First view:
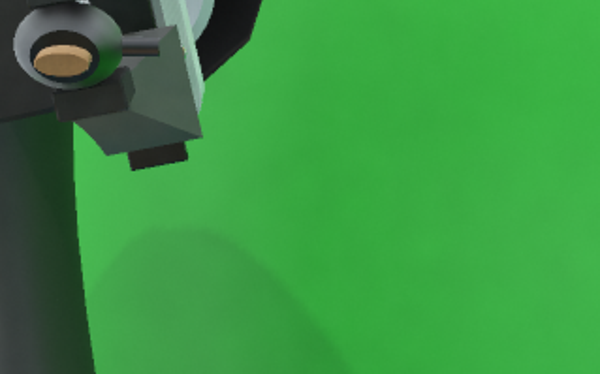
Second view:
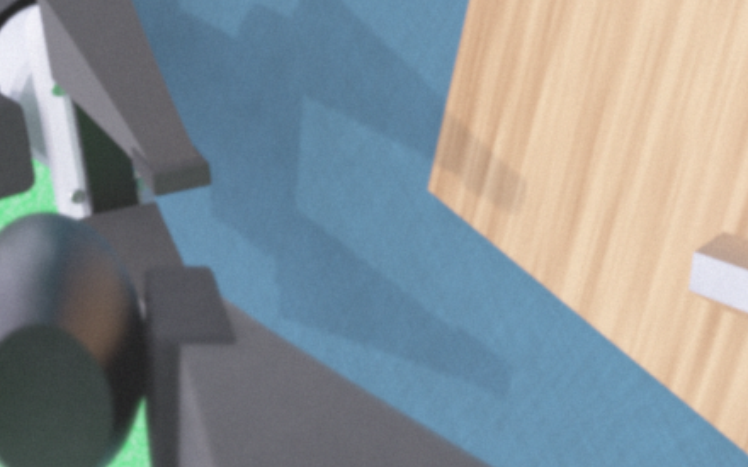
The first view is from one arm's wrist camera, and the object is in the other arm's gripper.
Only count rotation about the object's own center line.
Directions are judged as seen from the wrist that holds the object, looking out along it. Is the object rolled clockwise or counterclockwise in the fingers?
Counterclockwise
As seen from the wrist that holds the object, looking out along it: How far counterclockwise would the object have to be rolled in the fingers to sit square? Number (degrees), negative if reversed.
-11
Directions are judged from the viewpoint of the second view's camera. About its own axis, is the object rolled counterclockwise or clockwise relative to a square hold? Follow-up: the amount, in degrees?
Counterclockwise, 11°
